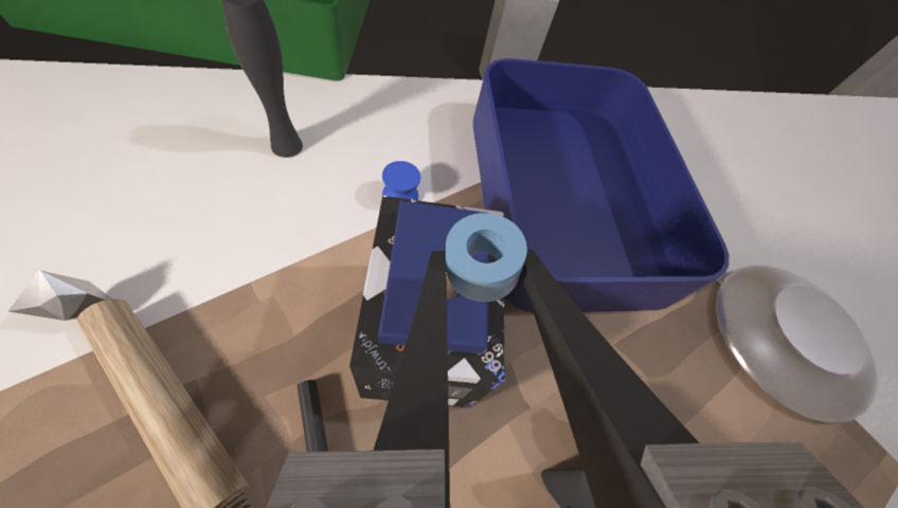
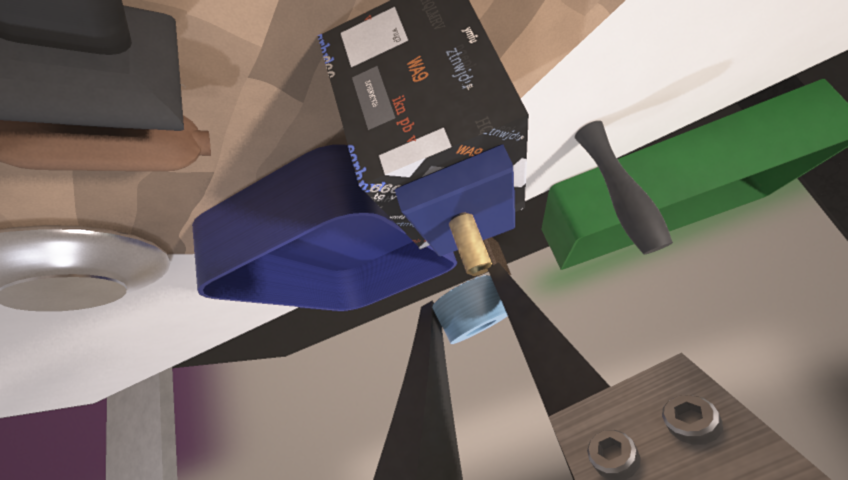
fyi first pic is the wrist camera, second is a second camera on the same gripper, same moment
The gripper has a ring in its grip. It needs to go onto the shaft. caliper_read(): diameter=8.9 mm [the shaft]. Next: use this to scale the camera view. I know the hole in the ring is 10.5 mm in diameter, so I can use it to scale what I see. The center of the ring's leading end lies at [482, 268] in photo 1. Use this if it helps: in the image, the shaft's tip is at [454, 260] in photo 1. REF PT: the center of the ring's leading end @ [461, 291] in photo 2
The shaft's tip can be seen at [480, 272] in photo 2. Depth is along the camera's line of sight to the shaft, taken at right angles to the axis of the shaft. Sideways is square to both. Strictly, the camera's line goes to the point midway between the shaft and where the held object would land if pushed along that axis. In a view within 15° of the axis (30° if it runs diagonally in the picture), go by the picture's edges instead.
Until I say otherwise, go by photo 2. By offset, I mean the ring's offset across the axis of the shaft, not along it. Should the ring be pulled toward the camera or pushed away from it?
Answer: pushed
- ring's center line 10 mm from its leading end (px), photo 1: [485, 251]
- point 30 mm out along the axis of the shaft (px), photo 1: [474, 201]
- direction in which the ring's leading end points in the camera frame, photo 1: [0.00, 0.50, 0.86]
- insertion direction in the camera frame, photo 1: [-0.14, 0.49, 0.86]
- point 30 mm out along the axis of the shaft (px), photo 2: [515, 363]
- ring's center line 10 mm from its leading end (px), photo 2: [477, 320]
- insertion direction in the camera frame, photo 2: [-0.30, -0.89, 0.35]
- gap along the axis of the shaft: 4.7 mm
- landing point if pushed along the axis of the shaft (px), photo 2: [457, 278]
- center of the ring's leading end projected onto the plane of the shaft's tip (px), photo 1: [479, 275]
